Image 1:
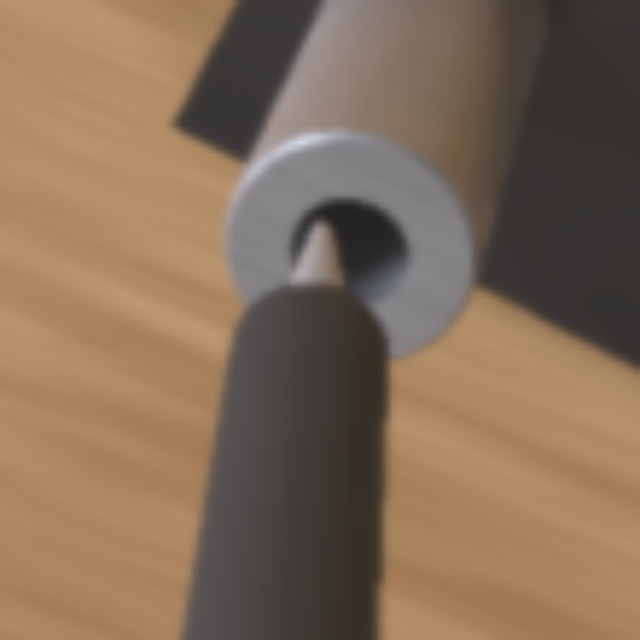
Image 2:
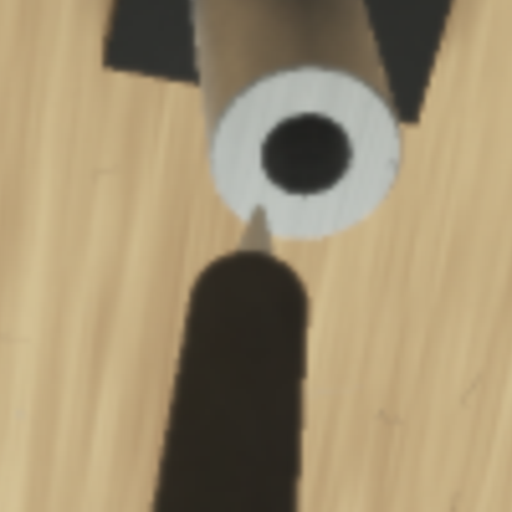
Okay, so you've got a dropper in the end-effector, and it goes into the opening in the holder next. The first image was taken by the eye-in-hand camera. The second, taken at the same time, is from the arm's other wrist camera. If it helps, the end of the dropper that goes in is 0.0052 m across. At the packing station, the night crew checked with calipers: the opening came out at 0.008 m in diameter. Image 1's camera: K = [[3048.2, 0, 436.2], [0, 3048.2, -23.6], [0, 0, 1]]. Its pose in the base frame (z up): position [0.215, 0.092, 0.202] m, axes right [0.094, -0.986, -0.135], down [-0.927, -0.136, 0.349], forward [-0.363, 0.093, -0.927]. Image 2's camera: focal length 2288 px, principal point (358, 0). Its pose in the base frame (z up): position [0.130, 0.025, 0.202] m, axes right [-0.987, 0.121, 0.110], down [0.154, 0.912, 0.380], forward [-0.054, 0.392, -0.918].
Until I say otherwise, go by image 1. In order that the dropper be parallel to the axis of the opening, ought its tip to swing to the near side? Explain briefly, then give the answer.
If it were straight, the dropper would be seen about 27° from end-on
It's seen about 21° from end-on
Its rear end leans 27 - 21 = 6° to the near side, so its tip points to the far side
Final answer: yes

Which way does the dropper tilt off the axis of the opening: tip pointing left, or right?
left

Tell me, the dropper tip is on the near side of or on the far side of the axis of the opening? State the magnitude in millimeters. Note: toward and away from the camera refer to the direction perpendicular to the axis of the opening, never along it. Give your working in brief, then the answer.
Image 1: tip at (322, 232), opening at (349, 252)
Image 2: tip at (259, 211), opening at (306, 154)
Let g be the gap along the axis, d the offset away from image 1's camera, and s the offset to the right in image 1
s ≈ -2.1 mm
In image 1 it looks -0.6 mm out along the axis: 0.46 g + 0.89 d + 0.01 s = -0.6
In image 2 it looks -4.8 mm across the axis (right is positive): 0.96 d + 0.29 s = -4.8
Solving: g = 7.2 mm, d = -4.4 mm
Final answer: near side, 4.4 mm
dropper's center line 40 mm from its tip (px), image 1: (293, 517)
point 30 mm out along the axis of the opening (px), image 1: (263, 484)
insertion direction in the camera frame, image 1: [0.14, -0.35, 0.93]
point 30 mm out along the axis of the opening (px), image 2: (342, 333)
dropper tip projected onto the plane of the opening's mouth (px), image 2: (253, 173)
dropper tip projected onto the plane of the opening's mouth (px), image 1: (341, 185)
